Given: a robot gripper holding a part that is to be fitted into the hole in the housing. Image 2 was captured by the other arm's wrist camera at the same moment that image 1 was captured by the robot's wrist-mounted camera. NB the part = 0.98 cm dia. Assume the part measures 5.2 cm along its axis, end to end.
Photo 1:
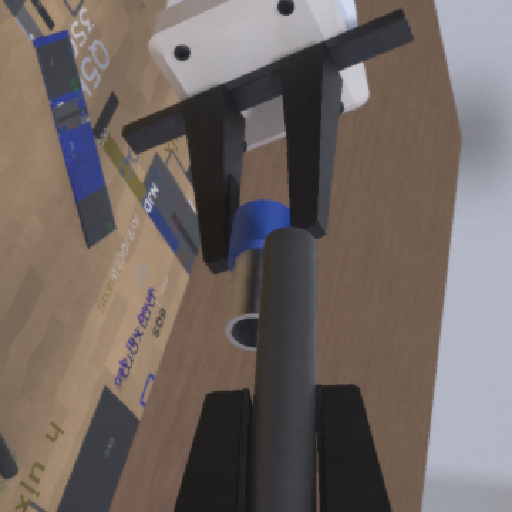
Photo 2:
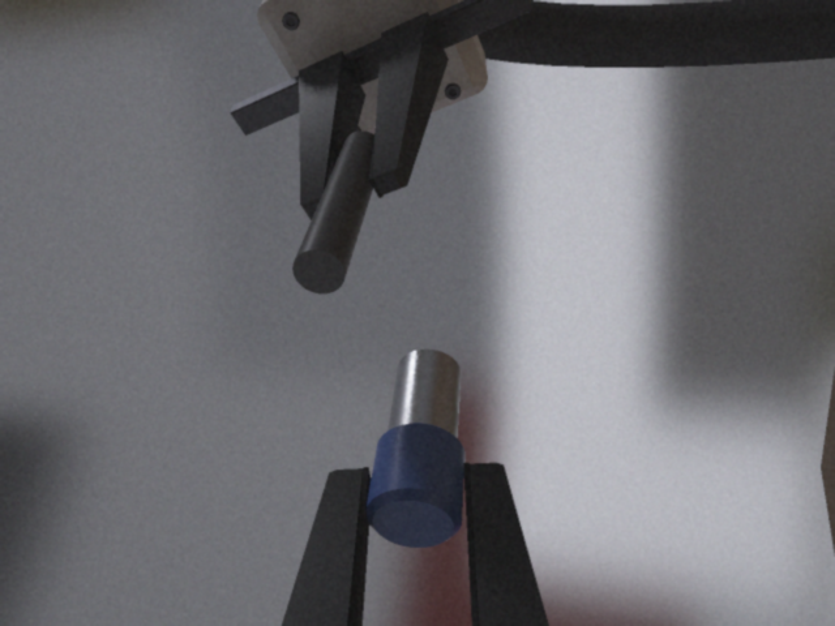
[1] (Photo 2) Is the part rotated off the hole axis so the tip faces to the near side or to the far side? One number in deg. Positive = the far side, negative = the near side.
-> -2
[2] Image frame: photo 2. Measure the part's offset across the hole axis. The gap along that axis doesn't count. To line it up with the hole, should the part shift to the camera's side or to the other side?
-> the other side
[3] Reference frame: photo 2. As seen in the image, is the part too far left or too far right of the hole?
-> Too far left
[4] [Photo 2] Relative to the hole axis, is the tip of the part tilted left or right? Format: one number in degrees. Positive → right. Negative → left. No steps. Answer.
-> -1
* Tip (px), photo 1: [290, 245]
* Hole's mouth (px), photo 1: [255, 333]
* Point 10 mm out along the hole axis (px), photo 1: [251, 372]
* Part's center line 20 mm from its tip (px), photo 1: [287, 334]
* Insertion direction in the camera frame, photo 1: [0.05, -0.68, 0.73]
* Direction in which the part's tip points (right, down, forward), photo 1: [0.04, -0.71, 0.70]
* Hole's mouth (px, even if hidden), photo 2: [429, 372]
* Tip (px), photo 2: [318, 272]
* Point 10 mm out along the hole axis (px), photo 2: [432, 338]
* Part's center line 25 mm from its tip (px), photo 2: [343, 205]
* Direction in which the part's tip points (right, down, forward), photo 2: [-0.10, 0.60, -0.79]
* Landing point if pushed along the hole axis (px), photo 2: [316, 279]
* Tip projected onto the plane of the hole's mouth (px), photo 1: [290, 236]
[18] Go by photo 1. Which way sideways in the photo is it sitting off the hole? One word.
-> right
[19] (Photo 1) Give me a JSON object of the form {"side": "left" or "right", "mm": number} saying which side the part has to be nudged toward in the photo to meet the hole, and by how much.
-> {"side": "left", "mm": 5.6}
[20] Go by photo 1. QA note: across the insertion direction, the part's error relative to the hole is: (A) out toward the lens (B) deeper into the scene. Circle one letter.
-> A
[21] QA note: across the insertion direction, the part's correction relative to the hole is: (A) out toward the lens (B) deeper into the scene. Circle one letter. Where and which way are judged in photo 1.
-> B
